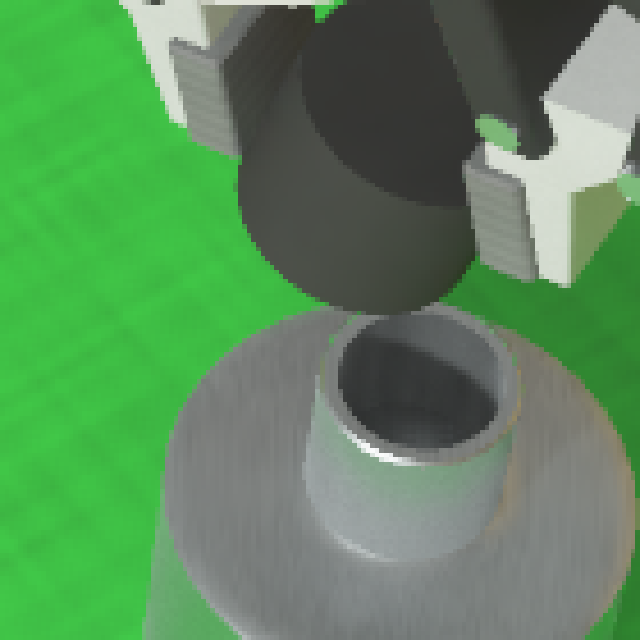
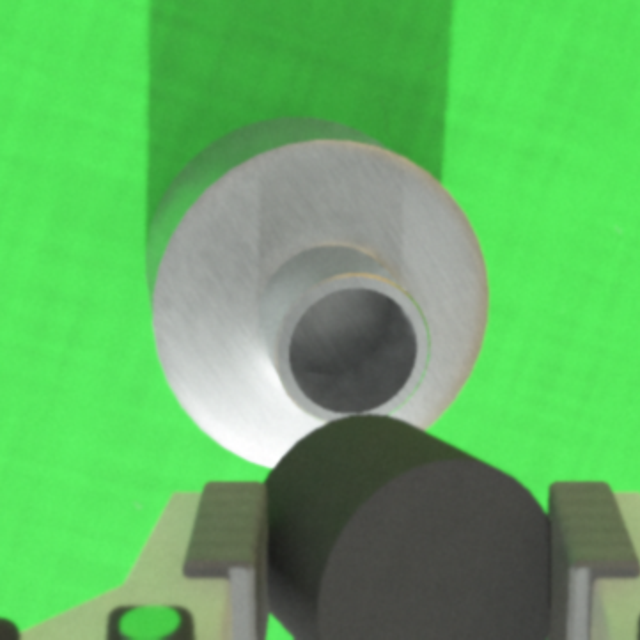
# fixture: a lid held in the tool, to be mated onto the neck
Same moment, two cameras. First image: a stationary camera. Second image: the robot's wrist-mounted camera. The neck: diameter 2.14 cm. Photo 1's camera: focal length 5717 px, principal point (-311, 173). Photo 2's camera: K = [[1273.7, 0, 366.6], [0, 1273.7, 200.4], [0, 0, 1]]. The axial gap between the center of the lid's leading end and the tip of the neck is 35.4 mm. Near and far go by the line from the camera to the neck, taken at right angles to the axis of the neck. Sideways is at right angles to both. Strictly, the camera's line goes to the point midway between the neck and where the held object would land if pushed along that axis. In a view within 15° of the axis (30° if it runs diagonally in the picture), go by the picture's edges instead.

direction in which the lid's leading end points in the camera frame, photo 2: [-0.40, -0.06, 0.91]
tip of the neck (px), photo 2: (353, 351)
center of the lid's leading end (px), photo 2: (357, 529)
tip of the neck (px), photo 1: (421, 380)
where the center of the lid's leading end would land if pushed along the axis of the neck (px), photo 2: (306, 418)
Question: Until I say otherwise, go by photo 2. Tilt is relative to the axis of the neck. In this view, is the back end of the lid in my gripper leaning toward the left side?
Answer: No
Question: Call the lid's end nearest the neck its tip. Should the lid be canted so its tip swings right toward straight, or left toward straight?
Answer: Right
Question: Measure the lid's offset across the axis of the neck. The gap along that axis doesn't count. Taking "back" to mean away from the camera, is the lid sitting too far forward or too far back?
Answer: too far back
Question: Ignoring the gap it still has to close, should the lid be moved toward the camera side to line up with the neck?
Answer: Yes
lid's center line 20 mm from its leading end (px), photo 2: (442, 592)
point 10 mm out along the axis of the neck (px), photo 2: (368, 374)
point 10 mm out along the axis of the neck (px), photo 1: (431, 326)
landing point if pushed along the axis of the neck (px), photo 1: (323, 406)
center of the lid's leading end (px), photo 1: (355, 209)
